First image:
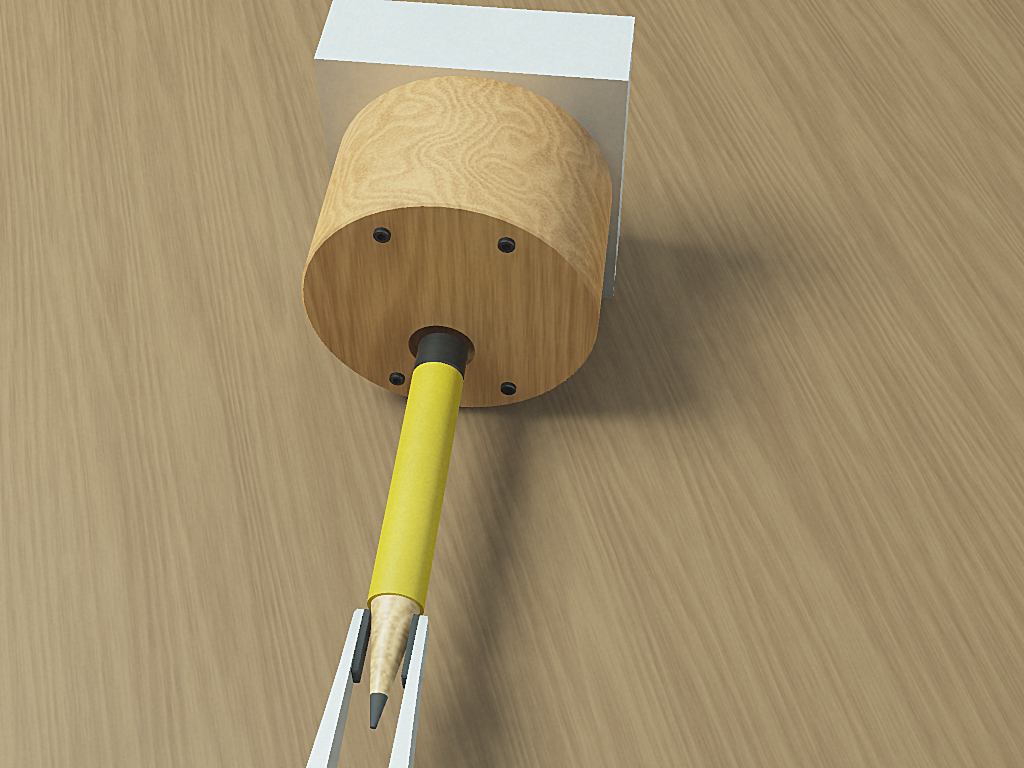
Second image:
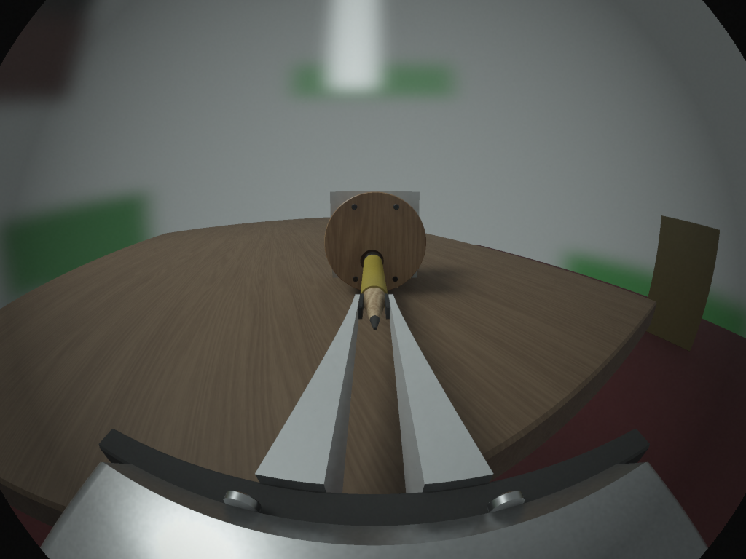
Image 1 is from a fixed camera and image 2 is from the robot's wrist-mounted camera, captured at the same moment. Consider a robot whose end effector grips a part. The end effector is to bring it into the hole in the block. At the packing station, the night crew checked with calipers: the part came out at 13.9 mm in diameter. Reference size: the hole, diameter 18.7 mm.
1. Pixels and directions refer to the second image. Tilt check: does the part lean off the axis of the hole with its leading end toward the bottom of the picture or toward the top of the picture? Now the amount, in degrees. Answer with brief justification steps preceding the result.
Leading end at (372, 260)
50 mm back along its center line: (373, 278)
If it were straight, that would be at (373, 278)
The difference has a component of 0.6 px toward the bottom of the picture
At about 1.57 px/mm, that's 0.6 / 1.57 = 0.4 mm
Its rear end leans asin(0.4 / 50) = 0° that way
Final answer: 0°

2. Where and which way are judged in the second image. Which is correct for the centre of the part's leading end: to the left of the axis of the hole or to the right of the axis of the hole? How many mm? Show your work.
Leading end at (372, 260), hole at (372, 261)
Gap along the axis ≈ 0.2 mm
Pushed straight in, it lands at (372, 260)
Its miss has a component of 0.9 px right
Scale that way ≈ 1.27 px/mm
Offset = 0.9 / 1.27 = 0.7 mm
Final answer: right, 0.7 mm
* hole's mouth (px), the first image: (441, 348)
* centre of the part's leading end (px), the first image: (443, 346)
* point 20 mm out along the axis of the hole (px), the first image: (430, 404)
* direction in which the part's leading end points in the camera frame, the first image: [0.11, -0.77, 0.62]
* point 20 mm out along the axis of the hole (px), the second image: (371, 267)
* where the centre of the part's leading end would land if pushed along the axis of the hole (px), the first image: (444, 346)

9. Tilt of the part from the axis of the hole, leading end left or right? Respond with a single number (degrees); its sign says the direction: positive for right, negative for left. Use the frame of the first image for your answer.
0
